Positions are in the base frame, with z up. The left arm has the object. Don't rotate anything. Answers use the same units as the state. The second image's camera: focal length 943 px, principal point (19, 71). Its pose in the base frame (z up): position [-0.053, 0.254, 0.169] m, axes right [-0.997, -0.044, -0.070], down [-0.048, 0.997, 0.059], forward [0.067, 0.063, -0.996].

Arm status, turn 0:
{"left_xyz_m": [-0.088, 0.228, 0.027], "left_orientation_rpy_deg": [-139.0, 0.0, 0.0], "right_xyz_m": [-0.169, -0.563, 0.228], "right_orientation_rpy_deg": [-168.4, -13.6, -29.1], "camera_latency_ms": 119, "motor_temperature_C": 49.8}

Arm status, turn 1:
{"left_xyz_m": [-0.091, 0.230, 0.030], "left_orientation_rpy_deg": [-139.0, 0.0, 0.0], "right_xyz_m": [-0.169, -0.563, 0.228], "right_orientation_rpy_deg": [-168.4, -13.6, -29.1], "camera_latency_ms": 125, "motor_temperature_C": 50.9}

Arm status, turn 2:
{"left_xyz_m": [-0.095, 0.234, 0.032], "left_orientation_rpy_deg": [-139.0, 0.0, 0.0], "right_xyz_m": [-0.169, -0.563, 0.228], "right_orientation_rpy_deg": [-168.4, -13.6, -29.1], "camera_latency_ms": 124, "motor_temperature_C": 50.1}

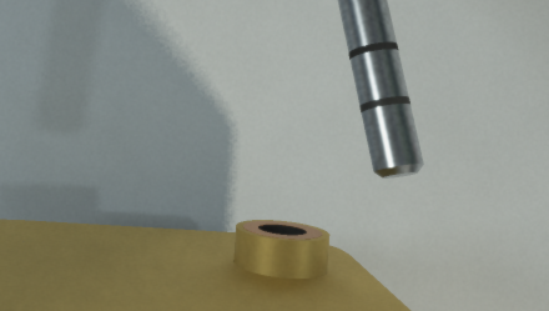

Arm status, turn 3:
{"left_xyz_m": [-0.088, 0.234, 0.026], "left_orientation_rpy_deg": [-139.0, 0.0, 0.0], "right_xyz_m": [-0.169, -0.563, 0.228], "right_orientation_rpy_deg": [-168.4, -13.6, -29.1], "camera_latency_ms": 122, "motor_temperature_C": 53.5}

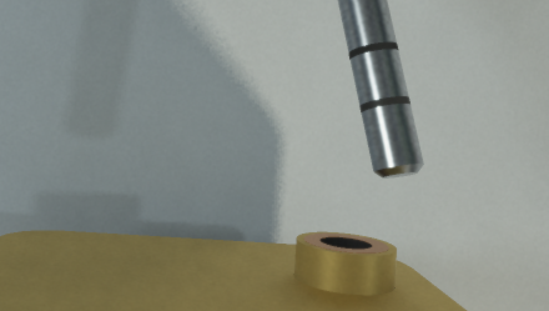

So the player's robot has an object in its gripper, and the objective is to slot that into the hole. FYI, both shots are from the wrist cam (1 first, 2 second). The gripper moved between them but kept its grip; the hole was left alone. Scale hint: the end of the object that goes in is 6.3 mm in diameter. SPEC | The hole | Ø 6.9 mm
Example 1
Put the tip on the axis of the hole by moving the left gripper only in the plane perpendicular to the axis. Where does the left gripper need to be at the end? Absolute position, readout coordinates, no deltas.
[-0.083, 0.234, 0.021]
